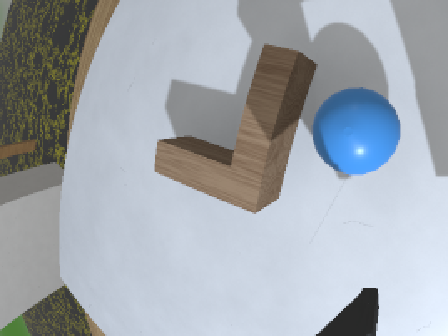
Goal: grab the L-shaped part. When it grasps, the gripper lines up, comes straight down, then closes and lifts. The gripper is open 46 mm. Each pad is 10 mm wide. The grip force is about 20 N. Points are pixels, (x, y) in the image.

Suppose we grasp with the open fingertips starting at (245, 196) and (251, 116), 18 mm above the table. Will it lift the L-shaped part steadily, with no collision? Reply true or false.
false
